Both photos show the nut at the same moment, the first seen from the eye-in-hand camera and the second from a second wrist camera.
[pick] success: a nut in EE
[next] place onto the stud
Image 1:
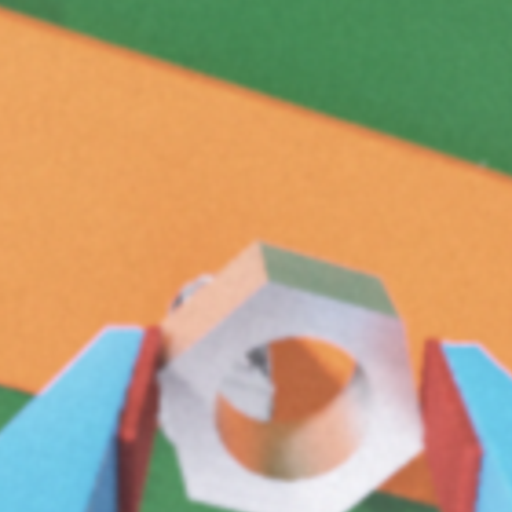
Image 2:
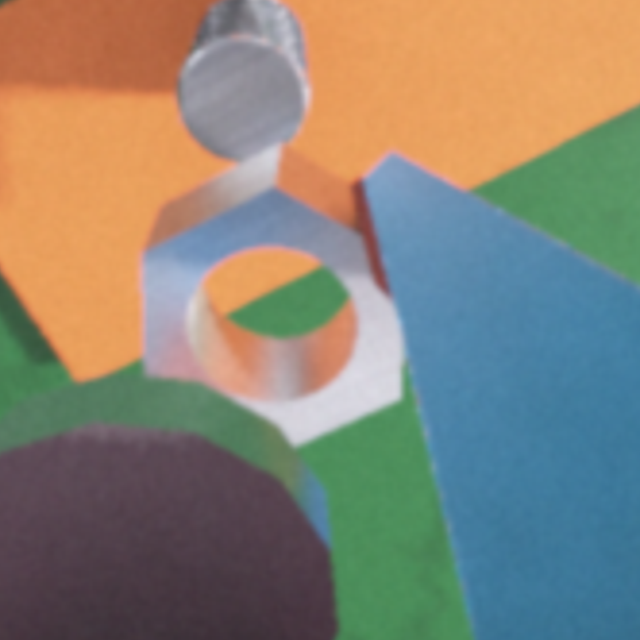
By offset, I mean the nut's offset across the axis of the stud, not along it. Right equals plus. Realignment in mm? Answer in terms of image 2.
-4.1 mm
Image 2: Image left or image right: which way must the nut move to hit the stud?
Image left
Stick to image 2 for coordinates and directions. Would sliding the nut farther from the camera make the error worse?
Yes
